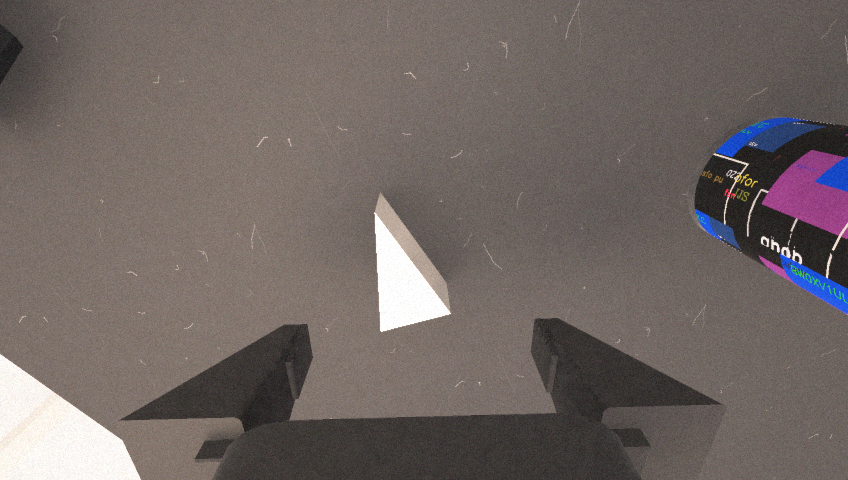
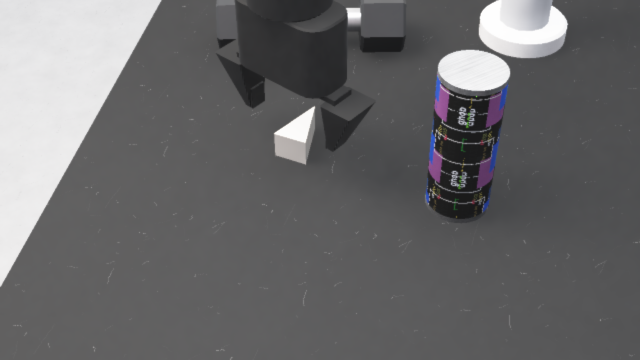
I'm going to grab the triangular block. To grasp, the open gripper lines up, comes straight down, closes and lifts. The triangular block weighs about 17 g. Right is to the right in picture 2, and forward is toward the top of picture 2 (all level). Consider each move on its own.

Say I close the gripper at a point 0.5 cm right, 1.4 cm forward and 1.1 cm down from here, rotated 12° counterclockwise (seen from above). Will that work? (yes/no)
no

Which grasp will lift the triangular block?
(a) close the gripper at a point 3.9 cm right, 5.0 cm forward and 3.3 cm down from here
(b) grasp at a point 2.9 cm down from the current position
(b)

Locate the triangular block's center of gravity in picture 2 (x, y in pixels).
(298, 138)

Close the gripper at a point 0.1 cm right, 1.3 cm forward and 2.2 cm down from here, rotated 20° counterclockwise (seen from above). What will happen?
It's held firmly, and lifts cleanly.

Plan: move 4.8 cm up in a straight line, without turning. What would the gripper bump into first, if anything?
Nothing

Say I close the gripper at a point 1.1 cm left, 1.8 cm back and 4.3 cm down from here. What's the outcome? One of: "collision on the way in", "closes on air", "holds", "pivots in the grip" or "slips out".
collision on the way in
